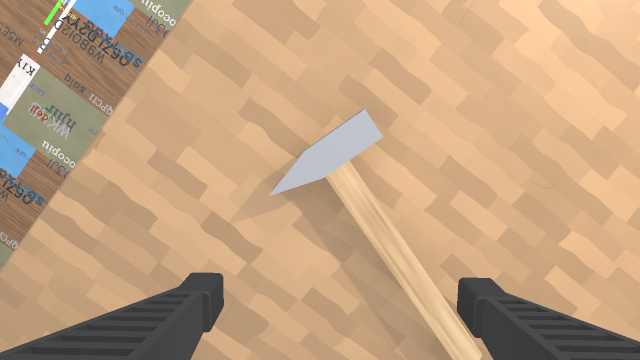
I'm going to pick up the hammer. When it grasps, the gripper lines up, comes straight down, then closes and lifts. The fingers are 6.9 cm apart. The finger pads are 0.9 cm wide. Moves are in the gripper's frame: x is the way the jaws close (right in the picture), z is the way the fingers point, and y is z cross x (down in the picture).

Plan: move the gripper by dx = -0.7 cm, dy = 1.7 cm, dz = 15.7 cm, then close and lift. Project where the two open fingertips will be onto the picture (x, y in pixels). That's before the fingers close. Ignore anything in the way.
(268, 221) and (373, 223)

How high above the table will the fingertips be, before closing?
0.9 cm

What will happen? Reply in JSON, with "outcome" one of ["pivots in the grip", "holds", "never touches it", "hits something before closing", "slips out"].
{"outcome": "hits something before closing"}
